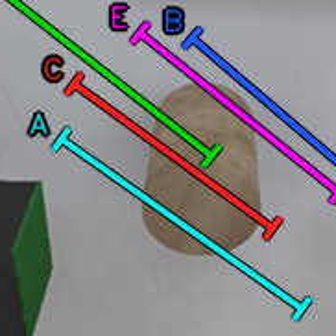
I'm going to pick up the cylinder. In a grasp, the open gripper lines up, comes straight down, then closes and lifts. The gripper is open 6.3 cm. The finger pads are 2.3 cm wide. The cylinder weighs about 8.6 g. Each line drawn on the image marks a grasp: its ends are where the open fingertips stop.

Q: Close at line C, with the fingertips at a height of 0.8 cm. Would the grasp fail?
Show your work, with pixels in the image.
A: Open fingertips: (74, 83) and (272, 228)
Way in: clear.
The fingers overlap it by 2.3 cm from their tips.
Width at the pads: 2.3 cm
Once gripped, the pads press on it head-on.
Weight: about 8.6 g
Center of mass: (202, 164), 0.5 cm horizontally from the middle of where it's gripped
The pads can hold that.
Answer: No
